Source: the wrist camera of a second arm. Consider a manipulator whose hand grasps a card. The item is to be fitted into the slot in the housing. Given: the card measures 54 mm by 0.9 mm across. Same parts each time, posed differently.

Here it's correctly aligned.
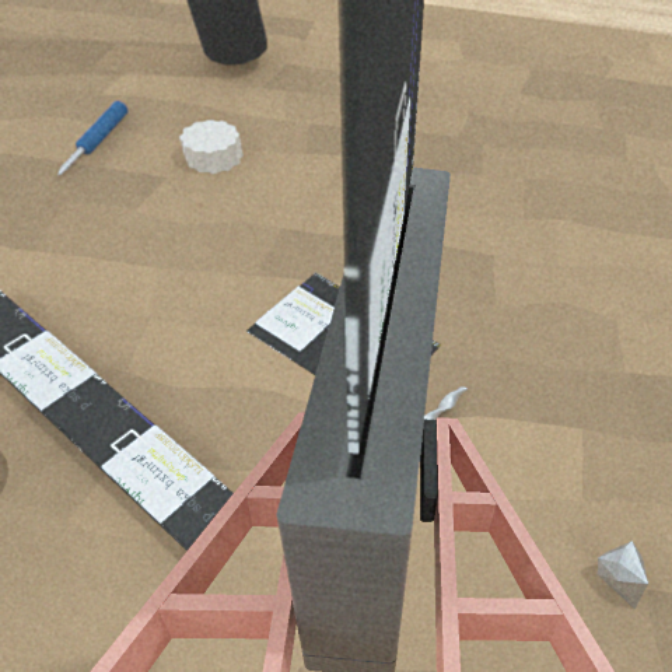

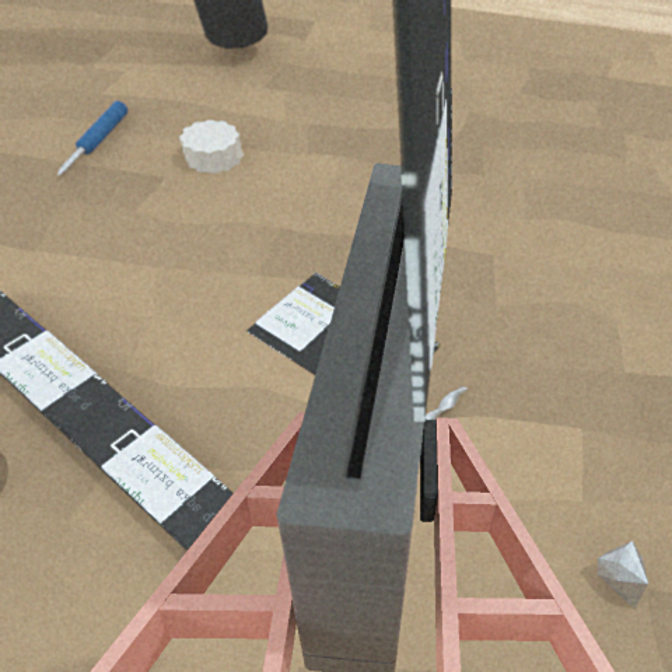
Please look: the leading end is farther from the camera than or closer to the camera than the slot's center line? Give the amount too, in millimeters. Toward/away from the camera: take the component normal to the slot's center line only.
0.9 mm closer

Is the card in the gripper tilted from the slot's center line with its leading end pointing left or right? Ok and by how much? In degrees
6.2° right

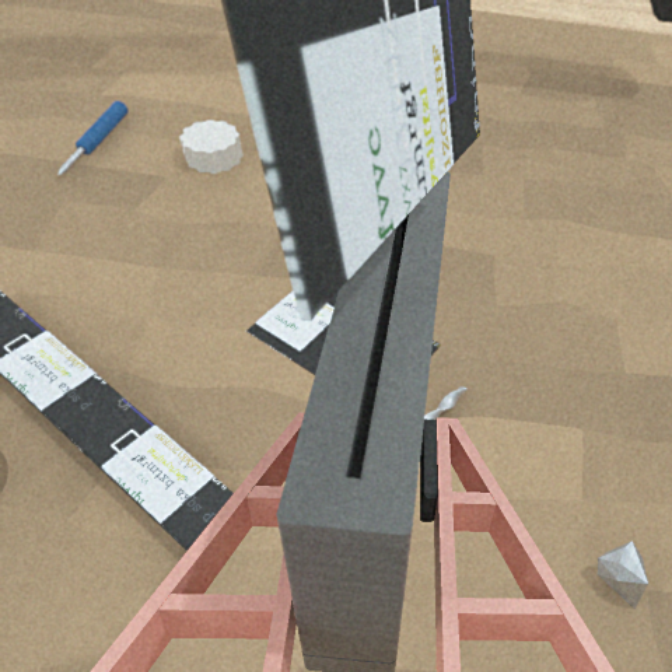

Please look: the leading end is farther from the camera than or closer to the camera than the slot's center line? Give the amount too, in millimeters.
2.2 mm closer

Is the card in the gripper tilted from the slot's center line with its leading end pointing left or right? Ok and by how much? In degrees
10.8° right

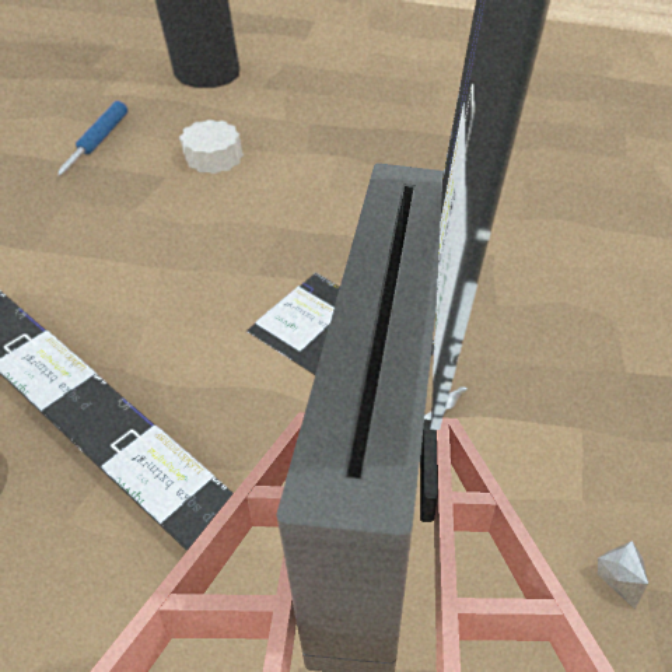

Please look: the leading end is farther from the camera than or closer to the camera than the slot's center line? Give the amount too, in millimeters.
2.2 mm farther

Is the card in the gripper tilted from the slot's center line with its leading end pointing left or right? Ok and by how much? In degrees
4.5° left

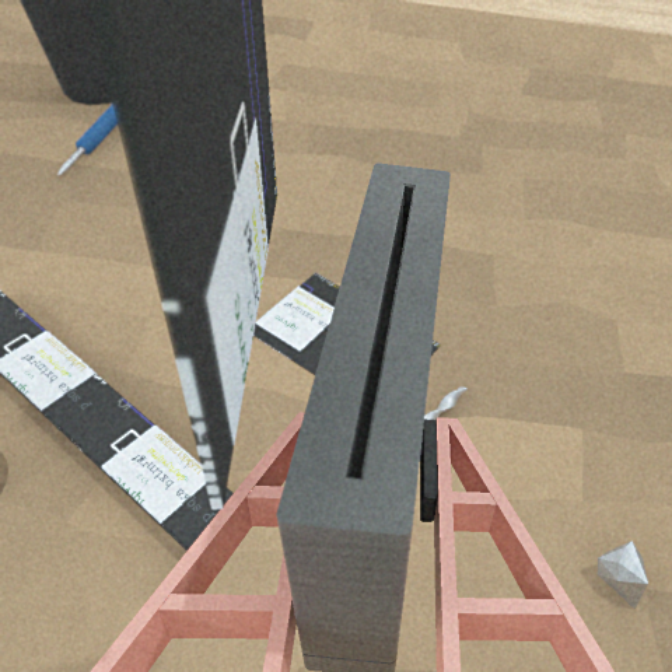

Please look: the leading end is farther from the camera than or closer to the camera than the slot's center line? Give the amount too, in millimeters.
4.6 mm closer

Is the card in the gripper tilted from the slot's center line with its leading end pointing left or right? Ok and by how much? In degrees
1.2° left

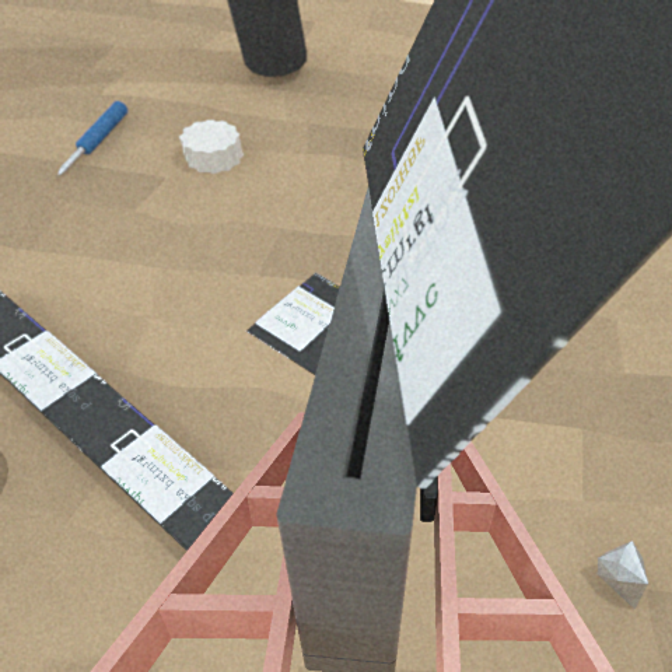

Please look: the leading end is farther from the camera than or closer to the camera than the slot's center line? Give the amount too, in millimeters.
3.6 mm closer

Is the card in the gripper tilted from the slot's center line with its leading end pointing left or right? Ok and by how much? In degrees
22.5° left

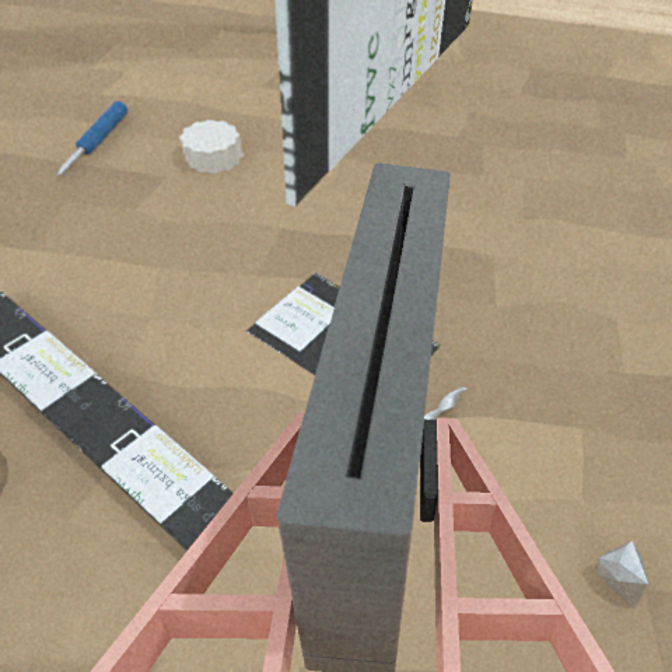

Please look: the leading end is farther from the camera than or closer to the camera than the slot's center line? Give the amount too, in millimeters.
12.2 mm farther

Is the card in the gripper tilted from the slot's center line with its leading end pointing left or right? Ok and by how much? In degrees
2.1° left
